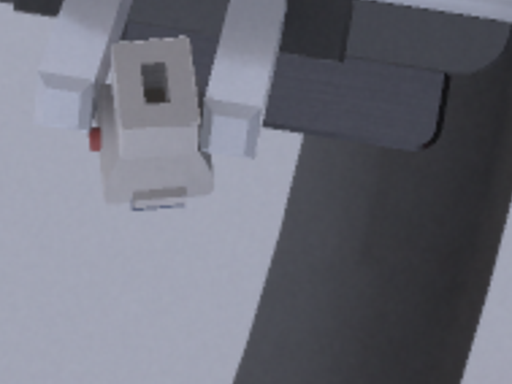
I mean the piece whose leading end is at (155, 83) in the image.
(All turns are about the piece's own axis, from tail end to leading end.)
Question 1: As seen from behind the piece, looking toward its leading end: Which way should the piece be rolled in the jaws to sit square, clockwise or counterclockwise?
Counterclockwise
